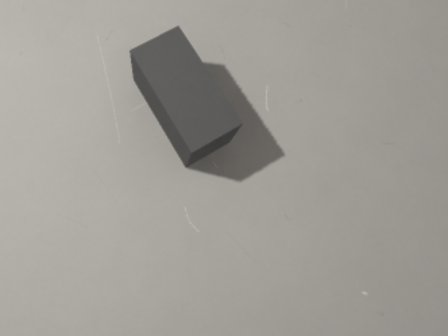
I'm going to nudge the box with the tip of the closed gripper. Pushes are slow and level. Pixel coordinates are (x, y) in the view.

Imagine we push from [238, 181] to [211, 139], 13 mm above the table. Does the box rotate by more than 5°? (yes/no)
no
